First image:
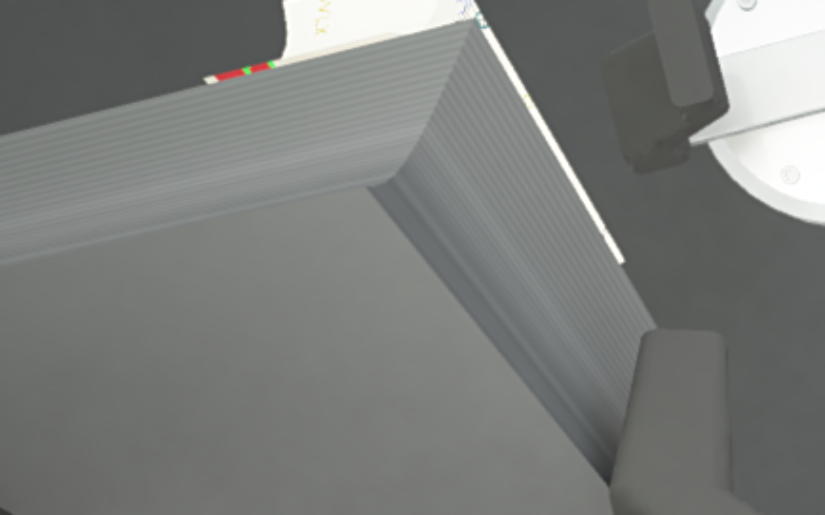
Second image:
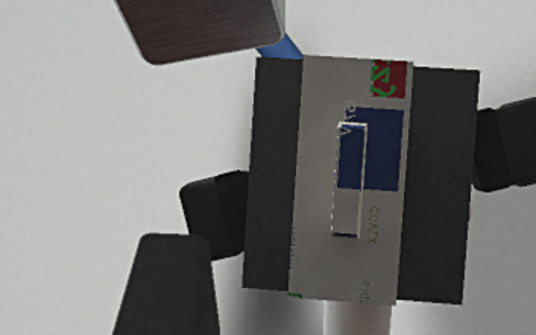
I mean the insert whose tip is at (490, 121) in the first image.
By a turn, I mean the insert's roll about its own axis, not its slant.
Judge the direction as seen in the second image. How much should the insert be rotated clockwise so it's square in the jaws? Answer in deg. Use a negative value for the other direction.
-18

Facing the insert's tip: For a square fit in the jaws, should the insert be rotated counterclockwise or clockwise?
Counterclockwise
